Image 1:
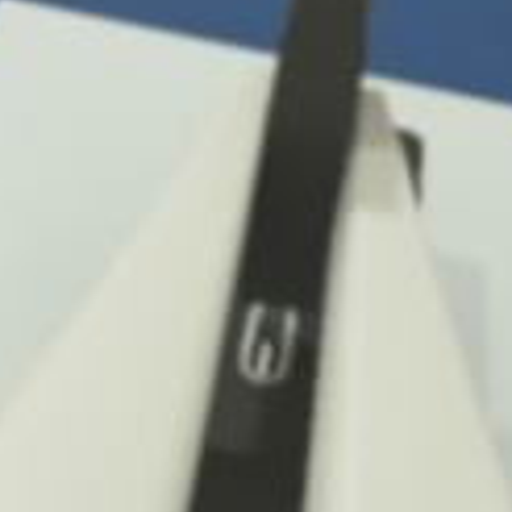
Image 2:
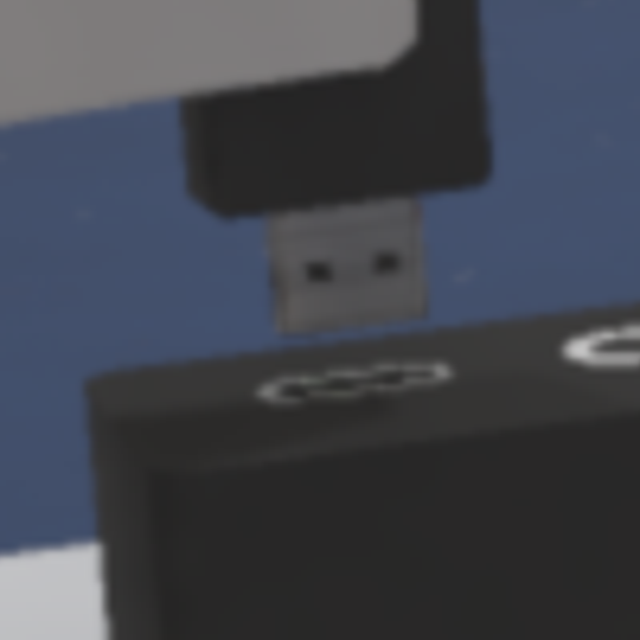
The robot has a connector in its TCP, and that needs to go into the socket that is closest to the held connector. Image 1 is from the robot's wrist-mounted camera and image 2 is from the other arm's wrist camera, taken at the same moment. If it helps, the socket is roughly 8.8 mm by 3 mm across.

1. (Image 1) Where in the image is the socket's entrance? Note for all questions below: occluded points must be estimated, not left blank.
(267, 341)
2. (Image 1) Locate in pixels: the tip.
(274, 314)
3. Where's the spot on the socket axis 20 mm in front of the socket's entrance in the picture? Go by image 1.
(307, 167)
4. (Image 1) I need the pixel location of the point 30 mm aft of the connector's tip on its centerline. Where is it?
(323, 42)
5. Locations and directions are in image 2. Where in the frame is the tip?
(352, 325)
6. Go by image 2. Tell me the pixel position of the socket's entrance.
(354, 382)
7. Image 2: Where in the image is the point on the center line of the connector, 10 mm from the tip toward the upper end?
(336, 138)
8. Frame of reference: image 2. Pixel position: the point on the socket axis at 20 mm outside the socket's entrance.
(324, 9)
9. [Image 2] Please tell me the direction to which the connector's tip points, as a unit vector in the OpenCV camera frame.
[0.07, 0.99, 0.12]
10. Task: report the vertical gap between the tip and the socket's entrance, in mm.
3.1 mm
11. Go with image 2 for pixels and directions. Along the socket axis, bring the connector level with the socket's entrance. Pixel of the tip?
(357, 382)
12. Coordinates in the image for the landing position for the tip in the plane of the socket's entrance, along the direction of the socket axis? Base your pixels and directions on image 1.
(268, 340)
